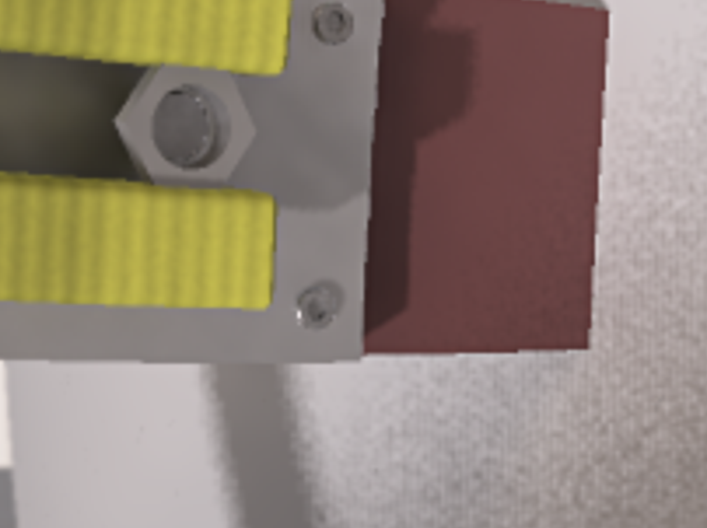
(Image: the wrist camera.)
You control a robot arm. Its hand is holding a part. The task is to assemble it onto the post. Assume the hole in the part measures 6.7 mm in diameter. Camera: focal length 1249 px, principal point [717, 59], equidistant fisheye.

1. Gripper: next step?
It's lined up and straight, so push it straight on.
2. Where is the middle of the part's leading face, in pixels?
[177, 126]
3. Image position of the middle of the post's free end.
[176, 126]
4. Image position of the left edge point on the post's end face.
[143, 126]
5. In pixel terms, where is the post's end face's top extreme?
[176, 91]
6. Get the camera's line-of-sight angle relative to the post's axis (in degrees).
14°
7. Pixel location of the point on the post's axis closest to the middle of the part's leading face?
[177, 126]
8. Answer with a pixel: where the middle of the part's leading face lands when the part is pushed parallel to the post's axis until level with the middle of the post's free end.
[176, 126]
